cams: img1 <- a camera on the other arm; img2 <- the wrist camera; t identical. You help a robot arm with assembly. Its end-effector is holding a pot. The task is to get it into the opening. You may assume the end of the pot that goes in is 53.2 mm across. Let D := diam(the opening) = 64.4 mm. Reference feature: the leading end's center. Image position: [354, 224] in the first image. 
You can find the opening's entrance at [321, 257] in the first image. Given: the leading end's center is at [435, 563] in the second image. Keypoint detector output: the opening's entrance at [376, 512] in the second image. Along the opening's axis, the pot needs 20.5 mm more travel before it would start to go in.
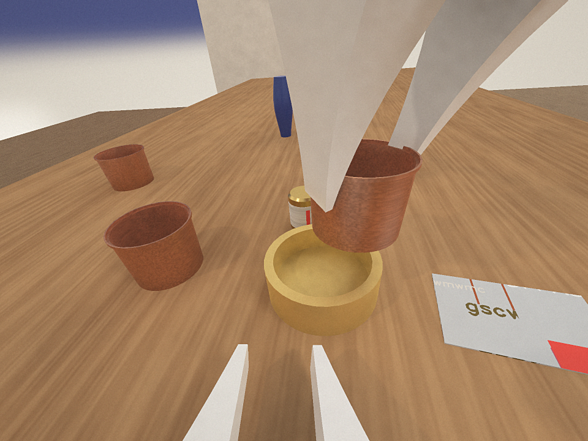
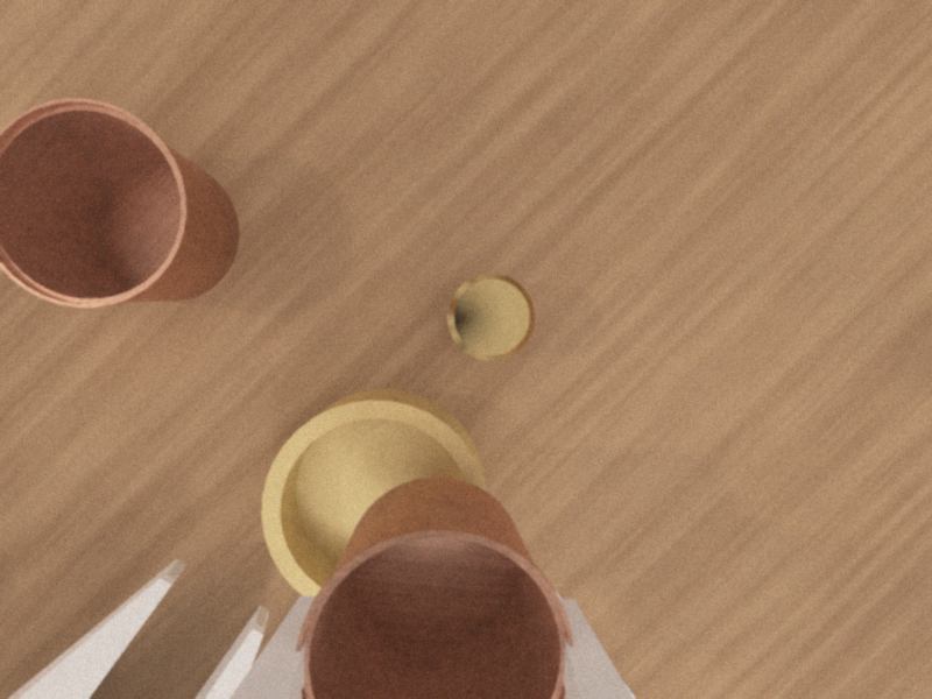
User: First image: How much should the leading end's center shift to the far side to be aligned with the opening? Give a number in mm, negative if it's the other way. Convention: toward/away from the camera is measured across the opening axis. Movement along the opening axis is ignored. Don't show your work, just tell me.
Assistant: -10
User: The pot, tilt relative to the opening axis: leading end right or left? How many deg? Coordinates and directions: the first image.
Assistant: 1° left
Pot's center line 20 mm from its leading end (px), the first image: [357, 196]
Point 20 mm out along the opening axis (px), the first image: [321, 233]
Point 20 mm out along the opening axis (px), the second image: [366, 537]
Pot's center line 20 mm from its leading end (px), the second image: [436, 600]
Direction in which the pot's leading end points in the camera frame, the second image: [-0.06, -0.06, 1.00]
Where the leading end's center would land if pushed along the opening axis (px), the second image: [437, 534]
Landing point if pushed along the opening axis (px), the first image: [352, 249]
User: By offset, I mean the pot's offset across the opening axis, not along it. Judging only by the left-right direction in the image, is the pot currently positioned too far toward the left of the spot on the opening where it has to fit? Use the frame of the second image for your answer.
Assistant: No
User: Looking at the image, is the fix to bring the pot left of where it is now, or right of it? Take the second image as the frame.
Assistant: The fix is to bring it left.
